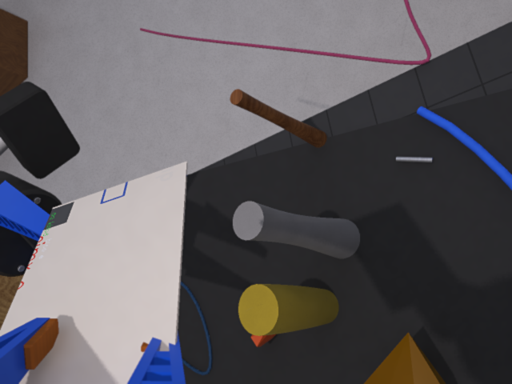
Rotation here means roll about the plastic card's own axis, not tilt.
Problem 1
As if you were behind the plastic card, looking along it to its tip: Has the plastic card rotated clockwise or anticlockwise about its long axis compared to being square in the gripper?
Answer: Anticlockwise

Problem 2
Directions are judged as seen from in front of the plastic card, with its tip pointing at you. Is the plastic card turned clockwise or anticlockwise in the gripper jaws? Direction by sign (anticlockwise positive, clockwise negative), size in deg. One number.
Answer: -20

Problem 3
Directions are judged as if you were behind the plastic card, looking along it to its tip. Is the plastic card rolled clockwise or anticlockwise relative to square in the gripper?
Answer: Anticlockwise

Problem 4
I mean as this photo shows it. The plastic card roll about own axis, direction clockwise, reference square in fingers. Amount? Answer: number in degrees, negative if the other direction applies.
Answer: -20
